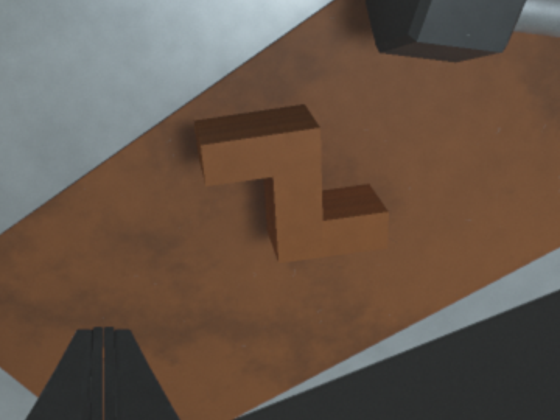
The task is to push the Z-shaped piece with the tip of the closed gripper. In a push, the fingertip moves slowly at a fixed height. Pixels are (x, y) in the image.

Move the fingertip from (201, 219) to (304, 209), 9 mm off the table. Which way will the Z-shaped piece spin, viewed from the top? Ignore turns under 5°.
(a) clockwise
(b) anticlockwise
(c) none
b
